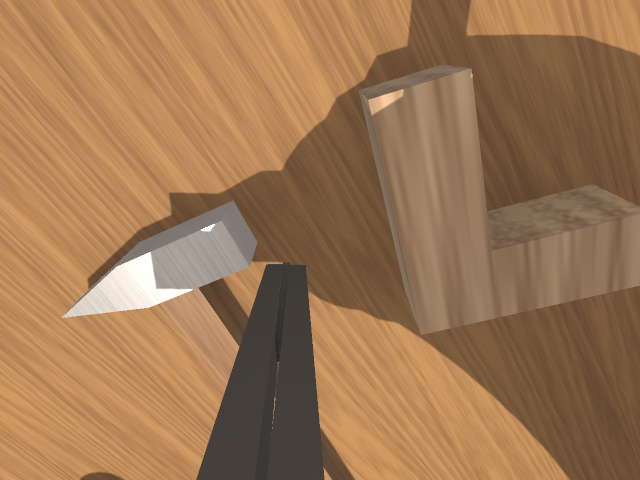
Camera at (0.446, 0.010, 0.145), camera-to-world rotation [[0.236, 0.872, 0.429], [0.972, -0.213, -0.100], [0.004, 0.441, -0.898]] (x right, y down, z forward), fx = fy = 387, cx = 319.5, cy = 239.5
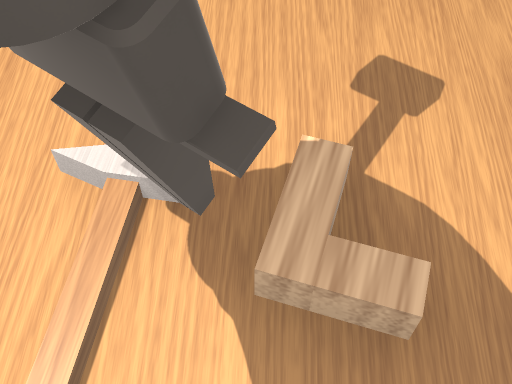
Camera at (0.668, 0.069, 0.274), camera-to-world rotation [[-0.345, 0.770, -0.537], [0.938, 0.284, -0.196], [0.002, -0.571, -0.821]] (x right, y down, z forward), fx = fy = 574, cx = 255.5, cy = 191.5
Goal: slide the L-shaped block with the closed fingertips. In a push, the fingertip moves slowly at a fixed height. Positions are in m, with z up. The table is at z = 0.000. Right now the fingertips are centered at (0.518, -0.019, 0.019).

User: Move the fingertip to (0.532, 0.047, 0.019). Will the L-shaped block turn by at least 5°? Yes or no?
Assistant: Yes

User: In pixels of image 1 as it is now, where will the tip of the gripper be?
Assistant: (465, 271)

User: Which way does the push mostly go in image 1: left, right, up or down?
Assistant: right

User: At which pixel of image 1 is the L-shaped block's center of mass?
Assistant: (474, 222)
